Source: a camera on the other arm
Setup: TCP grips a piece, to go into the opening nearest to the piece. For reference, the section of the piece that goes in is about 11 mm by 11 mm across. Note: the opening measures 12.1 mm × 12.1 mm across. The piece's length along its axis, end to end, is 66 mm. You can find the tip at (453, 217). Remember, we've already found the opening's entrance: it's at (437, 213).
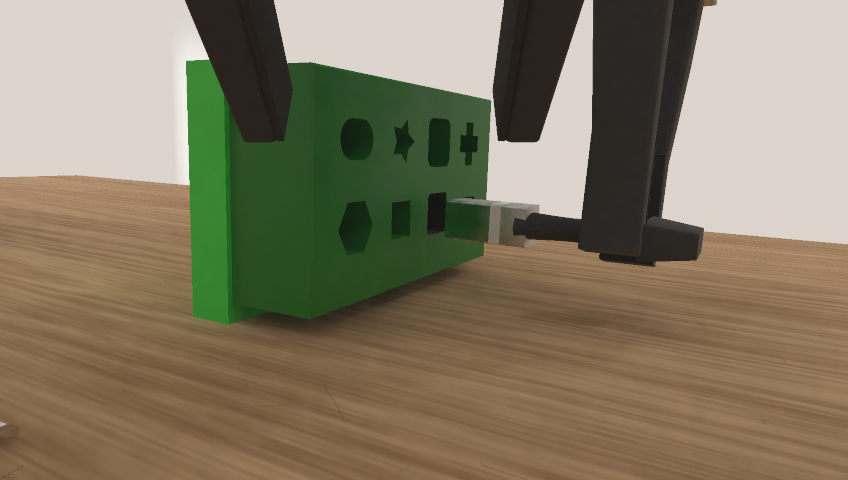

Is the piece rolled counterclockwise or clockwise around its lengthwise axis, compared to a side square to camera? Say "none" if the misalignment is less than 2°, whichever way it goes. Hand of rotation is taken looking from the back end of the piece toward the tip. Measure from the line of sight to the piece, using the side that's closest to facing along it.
counterclockwise

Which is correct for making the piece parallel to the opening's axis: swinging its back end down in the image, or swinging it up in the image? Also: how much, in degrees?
up, 1°

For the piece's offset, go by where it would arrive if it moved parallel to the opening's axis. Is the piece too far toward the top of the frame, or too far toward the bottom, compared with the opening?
Too far toward the bottom

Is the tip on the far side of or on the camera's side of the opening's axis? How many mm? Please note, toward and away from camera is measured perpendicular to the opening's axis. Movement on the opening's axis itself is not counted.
camera's side, 2.3 mm

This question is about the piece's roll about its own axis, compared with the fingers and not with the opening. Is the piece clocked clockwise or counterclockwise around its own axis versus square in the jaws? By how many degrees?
counterclockwise, 14°
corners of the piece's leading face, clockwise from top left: (446, 200), (461, 198), (459, 233), (444, 237)
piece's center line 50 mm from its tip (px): (632, 236)
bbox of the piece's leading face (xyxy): [444, 198, 461, 237]
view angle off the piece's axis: 65°
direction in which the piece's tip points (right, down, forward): [-0.88, -0.11, 0.47]
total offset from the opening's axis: 2.5 mm
